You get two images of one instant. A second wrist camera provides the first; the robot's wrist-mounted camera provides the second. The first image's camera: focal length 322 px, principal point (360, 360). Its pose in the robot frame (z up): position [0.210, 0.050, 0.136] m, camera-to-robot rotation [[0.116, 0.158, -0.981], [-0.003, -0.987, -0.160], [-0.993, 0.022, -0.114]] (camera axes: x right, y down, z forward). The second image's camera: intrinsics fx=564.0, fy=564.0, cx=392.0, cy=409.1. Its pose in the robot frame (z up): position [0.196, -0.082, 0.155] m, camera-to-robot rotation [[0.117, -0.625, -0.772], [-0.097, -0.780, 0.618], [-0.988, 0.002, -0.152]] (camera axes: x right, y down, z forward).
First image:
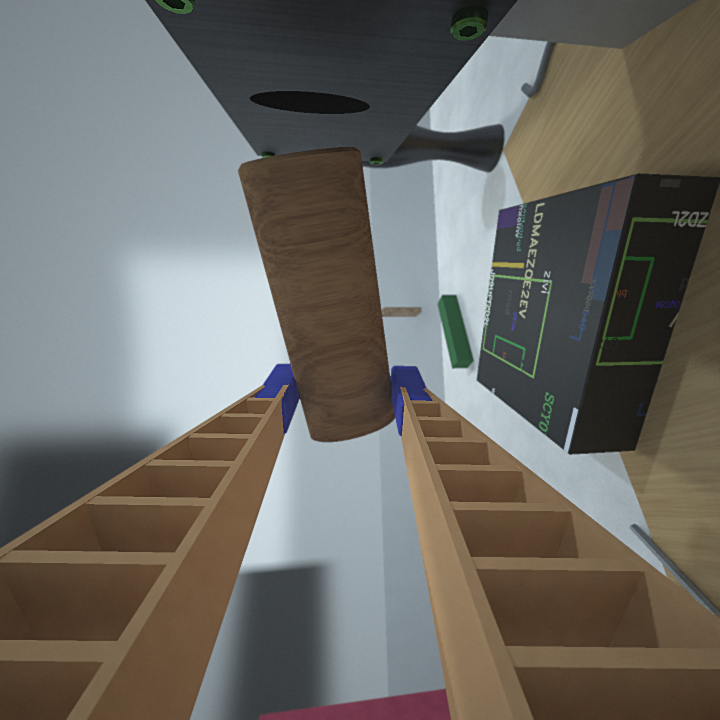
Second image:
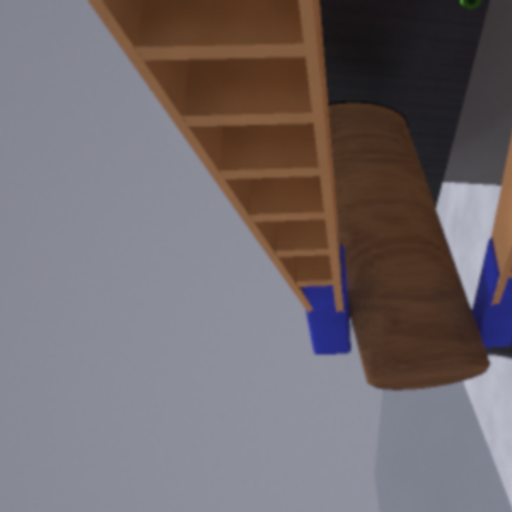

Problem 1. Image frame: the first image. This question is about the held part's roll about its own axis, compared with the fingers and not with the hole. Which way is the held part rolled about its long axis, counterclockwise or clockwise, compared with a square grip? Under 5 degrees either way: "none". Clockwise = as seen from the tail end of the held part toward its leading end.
Clockwise
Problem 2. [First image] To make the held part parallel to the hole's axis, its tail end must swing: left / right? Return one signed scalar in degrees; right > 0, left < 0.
-10
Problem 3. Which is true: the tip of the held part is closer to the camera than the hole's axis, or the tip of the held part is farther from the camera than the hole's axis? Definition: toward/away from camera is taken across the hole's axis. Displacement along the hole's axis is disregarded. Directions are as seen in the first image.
Closer
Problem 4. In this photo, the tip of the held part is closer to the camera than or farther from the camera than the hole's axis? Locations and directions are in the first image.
Closer
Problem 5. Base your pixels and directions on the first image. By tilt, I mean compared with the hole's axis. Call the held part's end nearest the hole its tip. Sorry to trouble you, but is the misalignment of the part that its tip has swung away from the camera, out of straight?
No
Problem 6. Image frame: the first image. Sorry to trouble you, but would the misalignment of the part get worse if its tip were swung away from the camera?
No
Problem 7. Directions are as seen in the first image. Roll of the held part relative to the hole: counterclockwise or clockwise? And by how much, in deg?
5 degrees clockwise
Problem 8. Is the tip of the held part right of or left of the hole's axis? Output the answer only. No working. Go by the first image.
Left
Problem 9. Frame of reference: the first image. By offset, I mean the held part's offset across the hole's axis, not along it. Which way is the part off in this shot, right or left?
It's off to the left.
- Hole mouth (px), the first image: (311, 103)
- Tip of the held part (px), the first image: (299, 156)
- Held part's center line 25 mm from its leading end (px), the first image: (319, 256)
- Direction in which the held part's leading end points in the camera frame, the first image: [-0.15, -0.90, -0.41]
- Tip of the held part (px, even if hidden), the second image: (354, 122)
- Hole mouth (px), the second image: (359, 121)
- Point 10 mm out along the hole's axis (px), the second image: (361, 142)
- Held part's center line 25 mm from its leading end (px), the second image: (373, 185)
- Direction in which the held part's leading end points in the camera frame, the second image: [-0.24, -0.90, 0.37]
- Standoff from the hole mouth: 14.6 mm
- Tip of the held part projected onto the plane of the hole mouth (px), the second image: (352, 91)
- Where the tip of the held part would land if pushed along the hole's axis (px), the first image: (296, 85)
